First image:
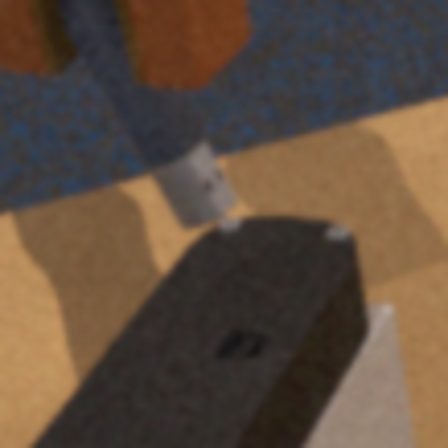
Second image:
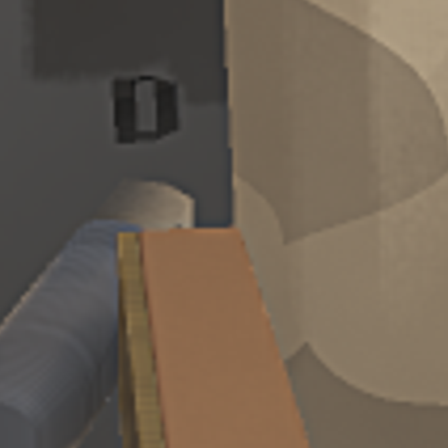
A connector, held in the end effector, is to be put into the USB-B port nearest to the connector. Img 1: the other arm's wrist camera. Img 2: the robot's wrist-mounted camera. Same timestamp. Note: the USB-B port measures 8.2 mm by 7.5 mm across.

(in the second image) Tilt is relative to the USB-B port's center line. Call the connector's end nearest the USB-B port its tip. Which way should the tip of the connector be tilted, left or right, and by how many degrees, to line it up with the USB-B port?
Left, 21 degrees

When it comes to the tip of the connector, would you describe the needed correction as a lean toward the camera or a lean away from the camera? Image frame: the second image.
Toward

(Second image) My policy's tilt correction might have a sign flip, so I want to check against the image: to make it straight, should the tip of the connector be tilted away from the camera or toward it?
The tip should be tilted toward the camera.

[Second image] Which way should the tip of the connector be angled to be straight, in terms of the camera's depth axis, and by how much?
Toward the camera, 7°
